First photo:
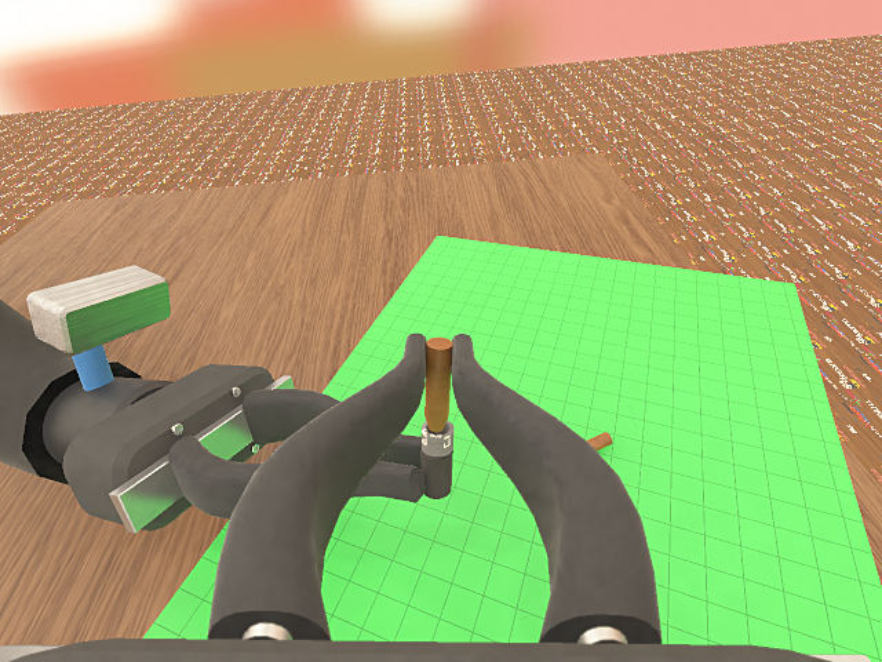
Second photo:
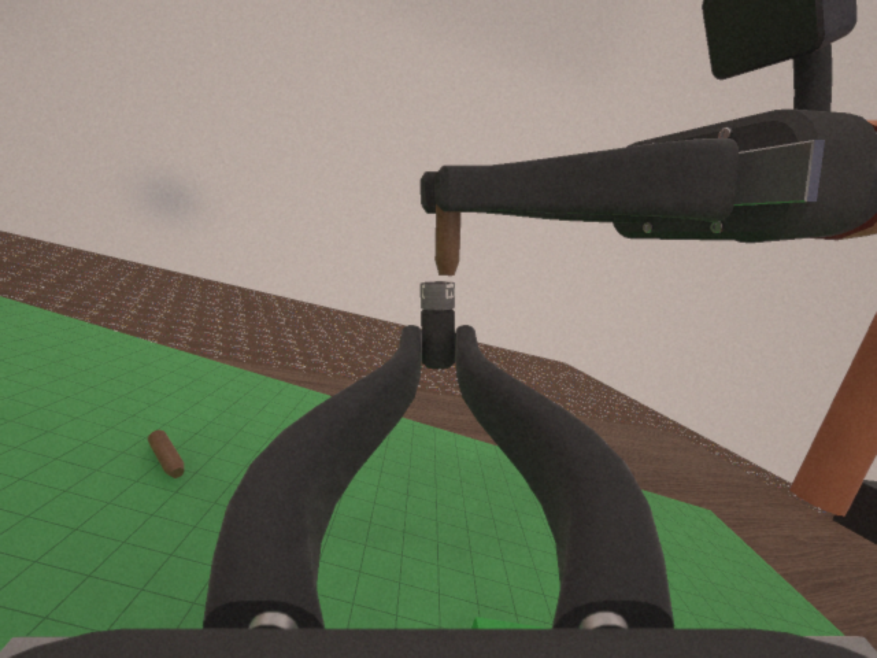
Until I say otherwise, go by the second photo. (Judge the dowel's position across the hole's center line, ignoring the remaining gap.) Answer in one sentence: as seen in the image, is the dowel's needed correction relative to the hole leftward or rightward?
Its needed correction is leftward.

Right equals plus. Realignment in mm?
-3 mm

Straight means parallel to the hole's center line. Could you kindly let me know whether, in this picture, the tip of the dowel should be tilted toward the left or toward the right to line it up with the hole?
The tip should be tilted toward the right.

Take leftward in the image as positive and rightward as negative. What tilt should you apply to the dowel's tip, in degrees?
-2°
